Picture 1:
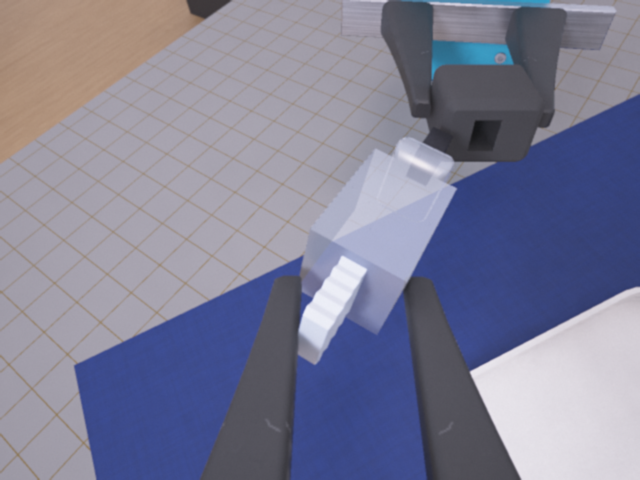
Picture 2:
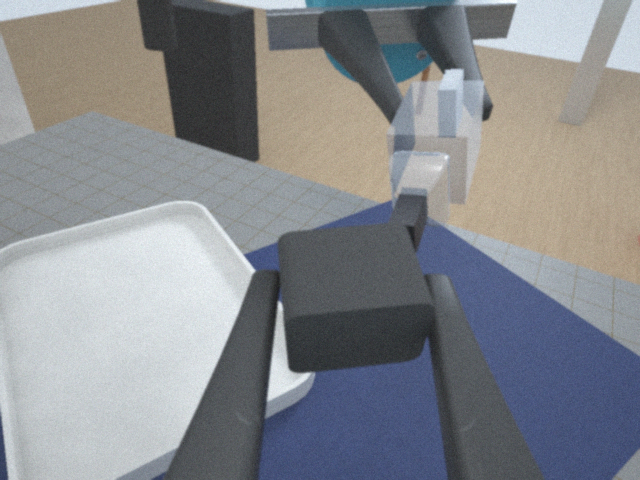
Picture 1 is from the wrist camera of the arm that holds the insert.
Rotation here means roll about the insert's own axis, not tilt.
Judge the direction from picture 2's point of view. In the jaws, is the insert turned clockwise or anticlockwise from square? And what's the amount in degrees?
11.4° anticlockwise
